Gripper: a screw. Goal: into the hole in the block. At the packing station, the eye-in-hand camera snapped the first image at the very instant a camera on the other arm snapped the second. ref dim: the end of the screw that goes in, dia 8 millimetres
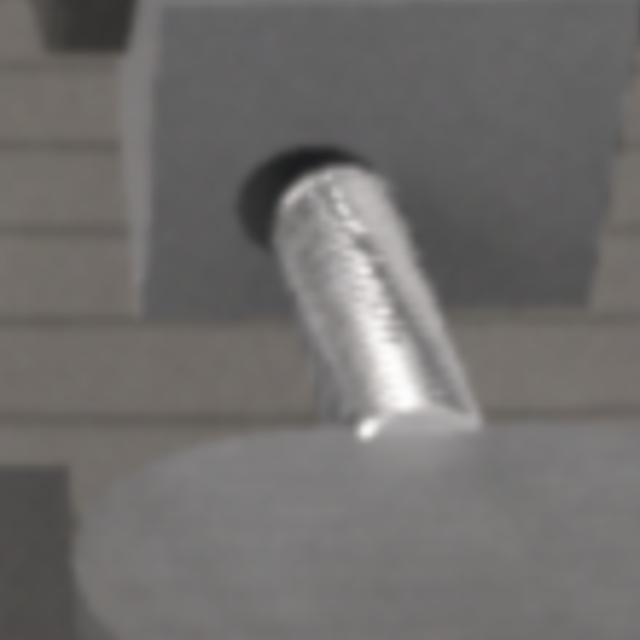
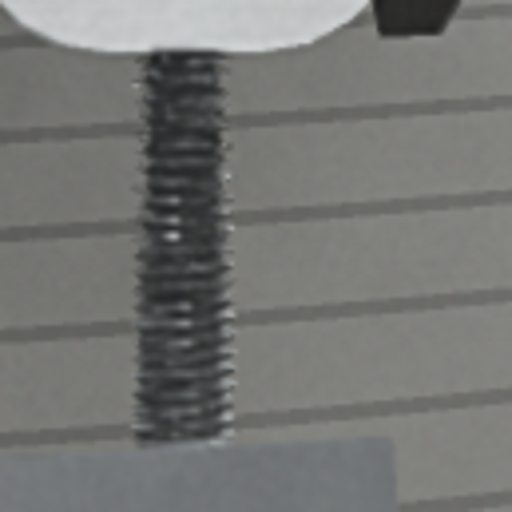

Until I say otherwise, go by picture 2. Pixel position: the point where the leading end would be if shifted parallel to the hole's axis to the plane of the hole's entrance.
(184, 464)
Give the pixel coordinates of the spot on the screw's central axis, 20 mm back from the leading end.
(184, 175)
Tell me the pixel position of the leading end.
(183, 443)
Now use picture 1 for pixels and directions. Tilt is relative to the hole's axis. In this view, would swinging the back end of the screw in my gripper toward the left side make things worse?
No
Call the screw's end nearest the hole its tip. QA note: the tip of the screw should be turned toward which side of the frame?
Right
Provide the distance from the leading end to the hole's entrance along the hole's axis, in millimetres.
1.6 mm
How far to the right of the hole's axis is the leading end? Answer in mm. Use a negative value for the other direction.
1.5
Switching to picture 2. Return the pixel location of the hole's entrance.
(207, 462)
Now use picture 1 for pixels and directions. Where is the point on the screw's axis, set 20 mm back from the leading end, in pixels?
(388, 383)
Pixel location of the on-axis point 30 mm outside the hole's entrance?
(374, 569)
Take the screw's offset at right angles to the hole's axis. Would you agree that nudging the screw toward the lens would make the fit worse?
No
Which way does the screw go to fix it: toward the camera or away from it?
Toward the camera, 1.0 mm.
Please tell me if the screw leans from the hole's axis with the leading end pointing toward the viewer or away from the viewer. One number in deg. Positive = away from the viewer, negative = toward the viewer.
15
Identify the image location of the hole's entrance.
(309, 202)
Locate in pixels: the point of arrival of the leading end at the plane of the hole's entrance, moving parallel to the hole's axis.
(336, 209)
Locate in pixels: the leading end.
(339, 226)
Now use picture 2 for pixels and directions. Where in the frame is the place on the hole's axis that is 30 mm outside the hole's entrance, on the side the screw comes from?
(182, 75)
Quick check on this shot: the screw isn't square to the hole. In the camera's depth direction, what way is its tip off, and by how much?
Away from the camera, 15°
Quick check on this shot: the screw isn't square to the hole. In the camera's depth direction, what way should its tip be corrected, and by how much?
Toward the camera, 15°
